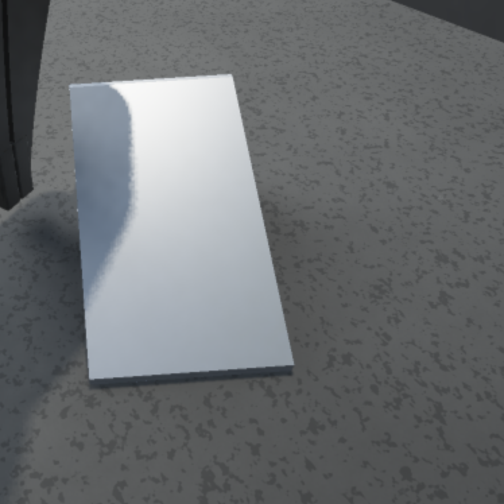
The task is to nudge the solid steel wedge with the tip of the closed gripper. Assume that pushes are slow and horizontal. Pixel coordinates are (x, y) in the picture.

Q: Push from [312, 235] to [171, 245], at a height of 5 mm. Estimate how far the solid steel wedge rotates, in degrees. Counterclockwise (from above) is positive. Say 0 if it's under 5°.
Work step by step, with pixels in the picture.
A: In the picture, it goes mostly left.
The center of mass is at [160, 200]. Projected to the push's height, it's at [159, 222].
The push's line passes below the center of mass.
Pushing left, below the center of mass, turns it clockwise.
Answer: -30
